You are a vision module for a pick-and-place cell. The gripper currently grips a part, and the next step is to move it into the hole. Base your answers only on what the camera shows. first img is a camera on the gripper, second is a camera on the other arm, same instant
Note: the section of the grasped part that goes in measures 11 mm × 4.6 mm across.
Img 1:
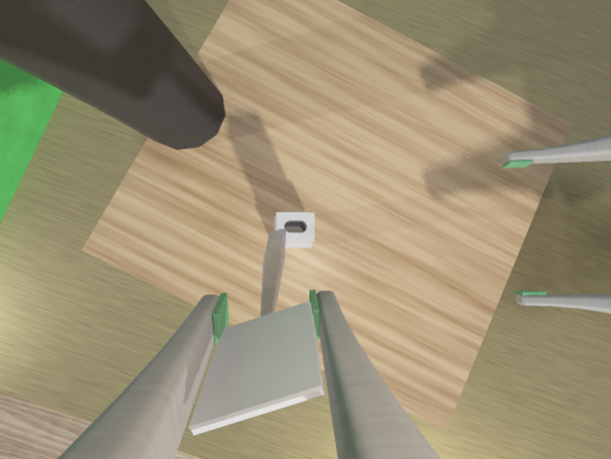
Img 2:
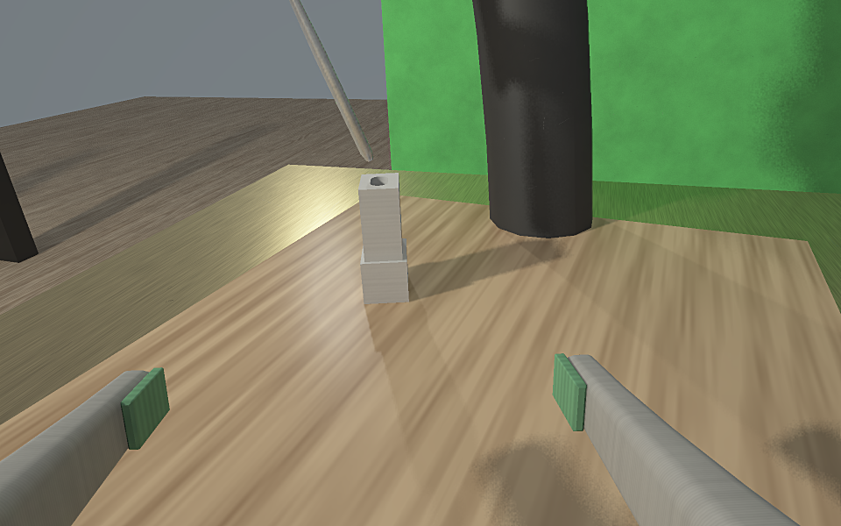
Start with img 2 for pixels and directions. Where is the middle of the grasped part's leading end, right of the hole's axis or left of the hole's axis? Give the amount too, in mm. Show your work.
Leading end at (369, 160), hole at (379, 180)
Gap along the axis ≈ 7.2 mm
Pushed straight in, it lands at (370, 174)
Its miss has a component of 7.8 px left
Scale that way ≈ 2.09 px/mm
Offset = 7.8 / 2.09 = 3.7 mm
Answer: left, 3.7 mm

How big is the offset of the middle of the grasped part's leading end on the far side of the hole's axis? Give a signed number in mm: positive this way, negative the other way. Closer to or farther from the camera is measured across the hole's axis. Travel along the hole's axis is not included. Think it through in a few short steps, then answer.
Leading end at (369, 160), hole at (379, 180)
Gap along the axis ≈ 7.2 mm
Pushed straight in, it lands at (370, 174)
Its miss has a component of 7.1 px away from the camera
Scale that way ≈ 0.6 px/mm
Offset = 7.1 / 0.6 = 11.8 mm
Answer: 11.8

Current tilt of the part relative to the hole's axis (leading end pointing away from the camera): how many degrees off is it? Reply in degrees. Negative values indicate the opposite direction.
-3

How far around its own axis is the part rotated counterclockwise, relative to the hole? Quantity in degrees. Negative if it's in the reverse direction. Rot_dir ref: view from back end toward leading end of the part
20

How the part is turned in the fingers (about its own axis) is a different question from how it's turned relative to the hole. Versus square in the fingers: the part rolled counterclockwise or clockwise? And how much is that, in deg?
counterclockwise, 17°

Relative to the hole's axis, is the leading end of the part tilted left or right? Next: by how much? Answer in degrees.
right, 21°

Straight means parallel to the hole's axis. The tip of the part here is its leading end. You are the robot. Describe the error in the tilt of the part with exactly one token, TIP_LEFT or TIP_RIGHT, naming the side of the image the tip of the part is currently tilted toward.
TIP_RIGHT
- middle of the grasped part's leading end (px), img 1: (277, 232)
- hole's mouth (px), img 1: (295, 226)
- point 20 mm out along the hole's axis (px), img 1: (297, 222)
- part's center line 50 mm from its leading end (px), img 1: (274, 260)
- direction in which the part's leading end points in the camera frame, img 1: [-0.05, -0.26, 0.96]
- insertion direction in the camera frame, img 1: [-0.08, 0.10, 0.99]
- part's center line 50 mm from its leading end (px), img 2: (321, 58)
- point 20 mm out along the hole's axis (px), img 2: (376, 138)
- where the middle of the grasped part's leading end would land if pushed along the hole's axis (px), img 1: (277, 233)

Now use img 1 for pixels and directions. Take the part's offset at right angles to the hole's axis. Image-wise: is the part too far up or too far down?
Too far down

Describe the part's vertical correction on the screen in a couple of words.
Move it up

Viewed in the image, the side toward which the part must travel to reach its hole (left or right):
Right

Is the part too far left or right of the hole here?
left
